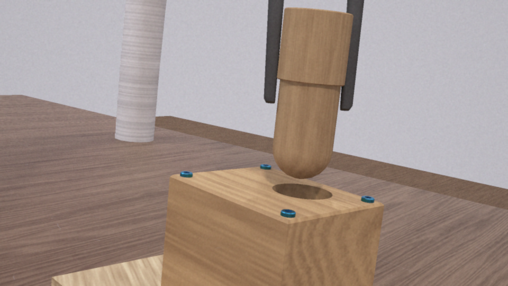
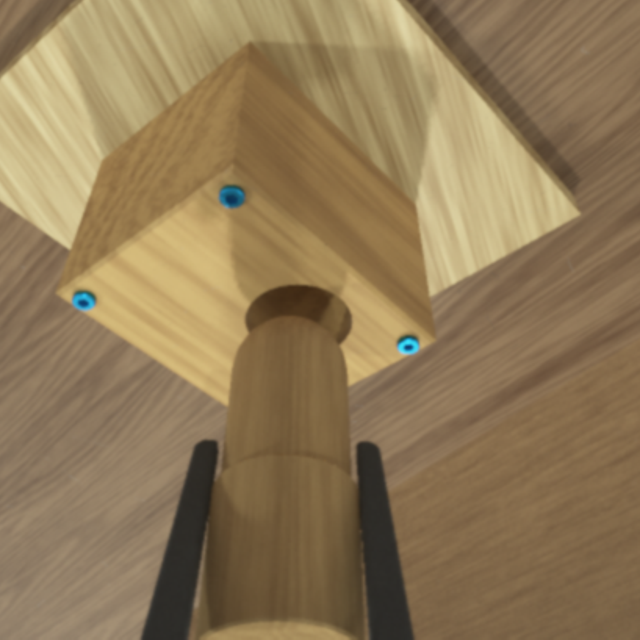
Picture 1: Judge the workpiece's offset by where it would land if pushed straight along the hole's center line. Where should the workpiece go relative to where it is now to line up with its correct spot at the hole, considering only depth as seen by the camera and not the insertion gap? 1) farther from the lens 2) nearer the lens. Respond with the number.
2
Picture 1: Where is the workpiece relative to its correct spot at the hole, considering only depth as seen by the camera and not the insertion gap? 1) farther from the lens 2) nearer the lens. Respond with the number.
1
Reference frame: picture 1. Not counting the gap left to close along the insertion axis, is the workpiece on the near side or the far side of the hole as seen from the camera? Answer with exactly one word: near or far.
far
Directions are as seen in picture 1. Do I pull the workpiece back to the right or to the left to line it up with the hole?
right
